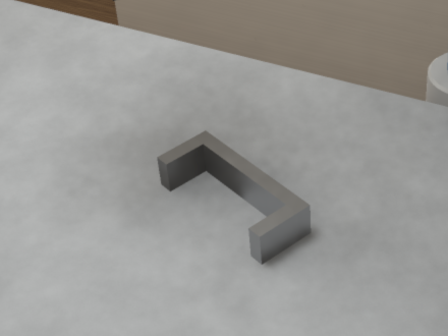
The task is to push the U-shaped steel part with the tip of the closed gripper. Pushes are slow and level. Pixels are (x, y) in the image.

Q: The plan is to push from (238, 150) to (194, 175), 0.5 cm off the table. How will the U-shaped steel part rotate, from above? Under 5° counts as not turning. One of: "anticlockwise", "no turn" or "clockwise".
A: anticlockwise
